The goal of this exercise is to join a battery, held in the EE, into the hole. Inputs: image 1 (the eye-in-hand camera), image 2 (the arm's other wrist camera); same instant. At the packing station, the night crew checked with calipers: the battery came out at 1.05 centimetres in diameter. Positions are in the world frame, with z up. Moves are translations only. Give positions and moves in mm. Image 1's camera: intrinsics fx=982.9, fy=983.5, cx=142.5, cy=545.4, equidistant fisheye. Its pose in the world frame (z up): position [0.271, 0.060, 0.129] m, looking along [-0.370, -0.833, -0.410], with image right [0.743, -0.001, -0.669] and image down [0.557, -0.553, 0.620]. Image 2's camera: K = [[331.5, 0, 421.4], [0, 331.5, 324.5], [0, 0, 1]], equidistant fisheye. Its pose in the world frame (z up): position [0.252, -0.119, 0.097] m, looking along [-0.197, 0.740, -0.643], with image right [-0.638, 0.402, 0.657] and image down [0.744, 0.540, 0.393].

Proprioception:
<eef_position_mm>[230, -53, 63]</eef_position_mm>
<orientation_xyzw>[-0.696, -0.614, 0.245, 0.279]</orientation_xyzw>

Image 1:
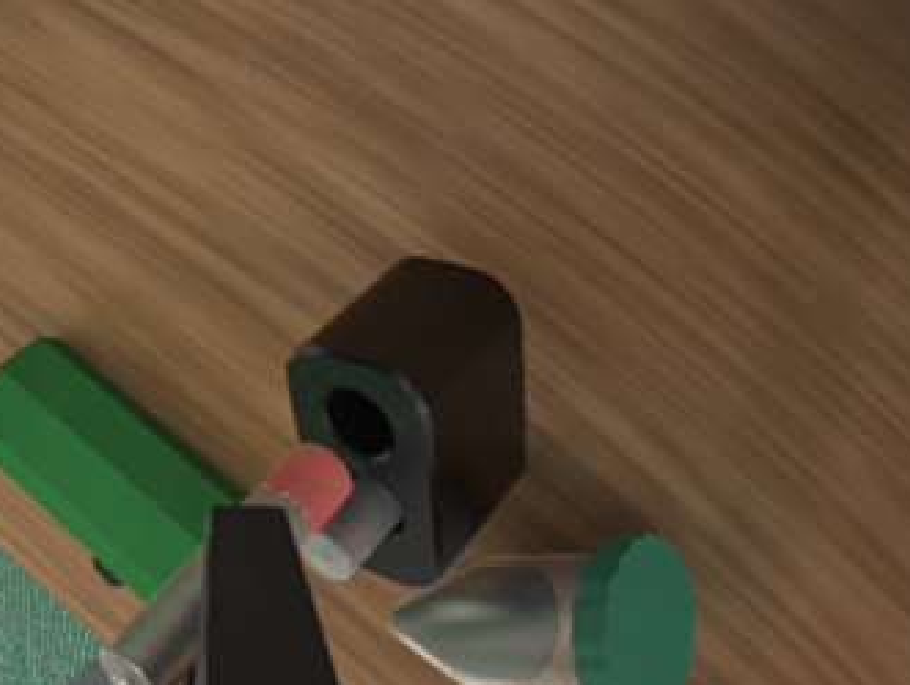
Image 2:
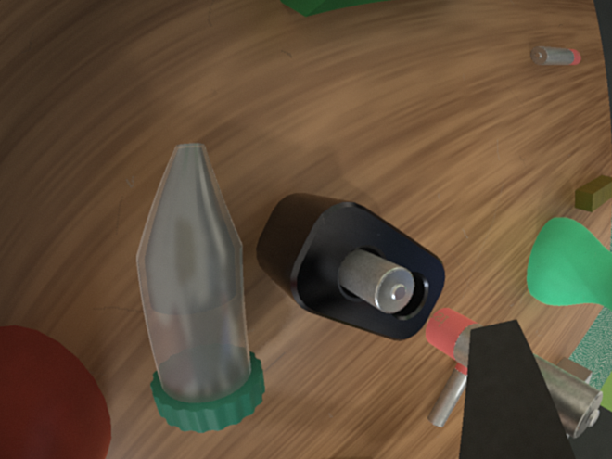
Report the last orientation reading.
[-0.696, -0.614, 0.245, 0.279]
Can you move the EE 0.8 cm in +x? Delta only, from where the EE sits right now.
[8, 0, 0]
